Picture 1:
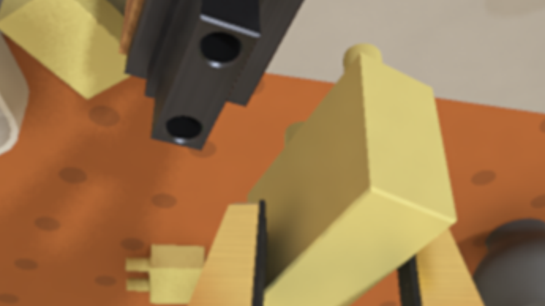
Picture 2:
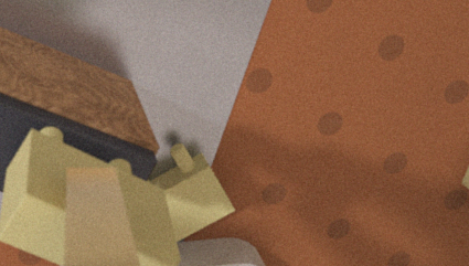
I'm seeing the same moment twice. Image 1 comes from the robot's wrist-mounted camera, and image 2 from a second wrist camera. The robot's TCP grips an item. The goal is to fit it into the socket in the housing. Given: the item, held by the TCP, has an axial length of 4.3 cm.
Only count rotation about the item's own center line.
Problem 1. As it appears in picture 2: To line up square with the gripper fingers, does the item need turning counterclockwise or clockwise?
counterclockwise
